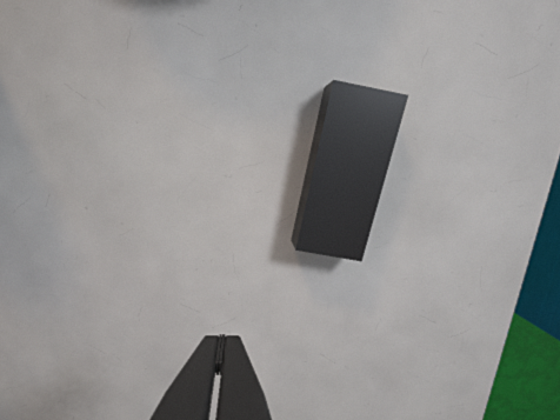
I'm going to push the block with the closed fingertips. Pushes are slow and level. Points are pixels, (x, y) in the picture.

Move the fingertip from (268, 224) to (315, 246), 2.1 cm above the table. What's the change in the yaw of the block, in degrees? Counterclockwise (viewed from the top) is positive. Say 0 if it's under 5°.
19
